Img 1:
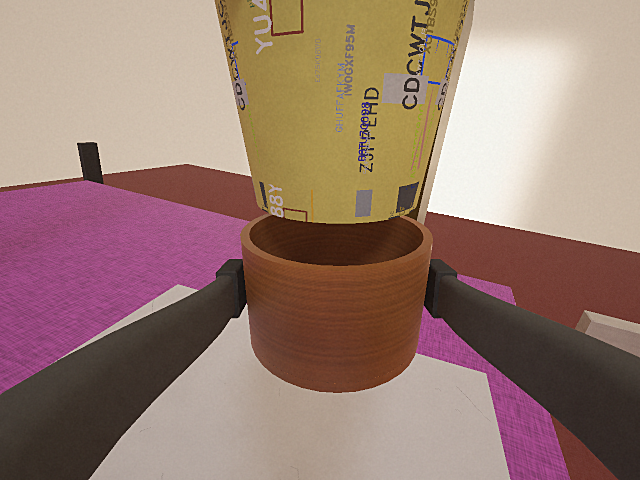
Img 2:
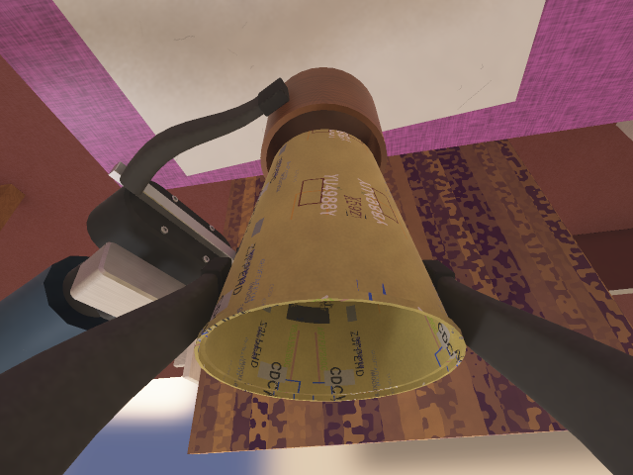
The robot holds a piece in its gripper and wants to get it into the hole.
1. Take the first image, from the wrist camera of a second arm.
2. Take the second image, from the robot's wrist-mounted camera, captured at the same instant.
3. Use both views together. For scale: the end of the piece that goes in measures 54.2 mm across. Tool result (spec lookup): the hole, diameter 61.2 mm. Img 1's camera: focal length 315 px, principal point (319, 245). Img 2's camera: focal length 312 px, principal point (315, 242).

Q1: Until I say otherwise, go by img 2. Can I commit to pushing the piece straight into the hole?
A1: Yes. It's lined up and straight, so push it straight in.
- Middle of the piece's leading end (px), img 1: (335, 199)
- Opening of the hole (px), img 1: (335, 228)
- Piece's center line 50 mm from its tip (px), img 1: (339, 29)
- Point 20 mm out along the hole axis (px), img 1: (336, 172)
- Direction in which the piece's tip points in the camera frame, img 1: [0.00, 0.93, 0.38]
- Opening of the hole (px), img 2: (323, 165)
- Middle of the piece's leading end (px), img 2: (323, 178)
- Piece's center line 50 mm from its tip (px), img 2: (325, 254)
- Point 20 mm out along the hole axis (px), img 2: (324, 189)
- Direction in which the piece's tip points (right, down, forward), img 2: [0.00, -0.75, 0.66]
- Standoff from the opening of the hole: 11 mm
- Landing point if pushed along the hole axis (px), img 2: (323, 165)
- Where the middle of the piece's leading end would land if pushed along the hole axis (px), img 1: (335, 228)
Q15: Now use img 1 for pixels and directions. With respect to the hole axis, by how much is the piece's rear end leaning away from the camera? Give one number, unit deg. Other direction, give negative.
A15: 0
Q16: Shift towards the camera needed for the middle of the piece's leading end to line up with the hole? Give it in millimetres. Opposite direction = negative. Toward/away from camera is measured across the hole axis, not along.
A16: 0
